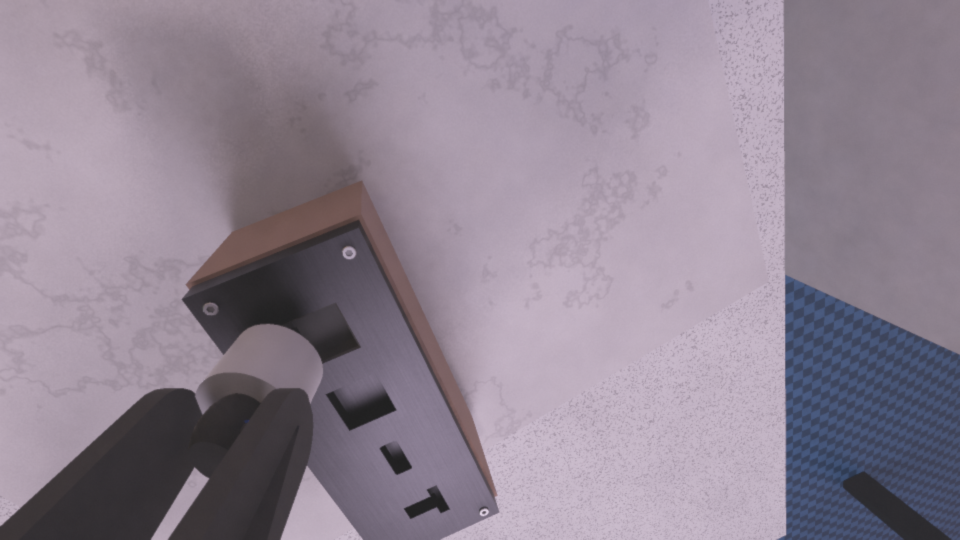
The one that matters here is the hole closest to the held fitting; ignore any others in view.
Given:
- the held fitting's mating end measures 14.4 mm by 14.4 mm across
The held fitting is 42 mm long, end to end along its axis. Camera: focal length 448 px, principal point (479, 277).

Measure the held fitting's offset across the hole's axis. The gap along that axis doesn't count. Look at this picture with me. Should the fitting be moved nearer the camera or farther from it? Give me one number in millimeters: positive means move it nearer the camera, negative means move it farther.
+4 mm
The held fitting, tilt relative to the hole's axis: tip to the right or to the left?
Right
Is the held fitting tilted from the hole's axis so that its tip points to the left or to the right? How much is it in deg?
Right, 11°
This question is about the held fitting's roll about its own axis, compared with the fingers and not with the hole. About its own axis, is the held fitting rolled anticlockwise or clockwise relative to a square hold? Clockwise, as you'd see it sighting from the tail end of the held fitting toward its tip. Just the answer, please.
Anticlockwise
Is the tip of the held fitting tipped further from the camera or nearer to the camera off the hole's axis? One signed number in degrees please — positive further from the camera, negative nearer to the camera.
-9
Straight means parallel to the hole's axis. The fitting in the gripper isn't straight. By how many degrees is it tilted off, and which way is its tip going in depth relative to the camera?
9°, tip toward the camera
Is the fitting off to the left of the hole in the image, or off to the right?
It's off to the left.
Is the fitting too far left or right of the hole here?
left
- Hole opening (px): (322, 336)
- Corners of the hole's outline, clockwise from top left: (283, 326), (334, 304), (358, 346), (309, 367)
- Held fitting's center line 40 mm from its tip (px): (220, 456)
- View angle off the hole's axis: 30°
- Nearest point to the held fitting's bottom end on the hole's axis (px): (321, 339)
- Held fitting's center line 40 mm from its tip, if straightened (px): (261, 442)
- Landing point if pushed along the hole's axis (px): (289, 344)
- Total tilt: 14°
